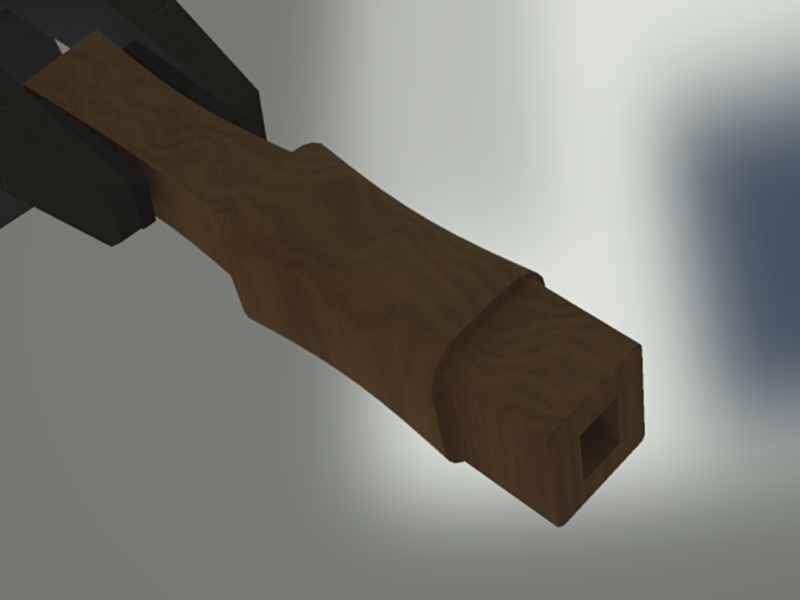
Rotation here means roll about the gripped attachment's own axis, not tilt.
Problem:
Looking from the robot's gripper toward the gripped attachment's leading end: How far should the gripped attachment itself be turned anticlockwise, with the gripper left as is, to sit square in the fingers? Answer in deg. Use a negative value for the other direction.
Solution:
5
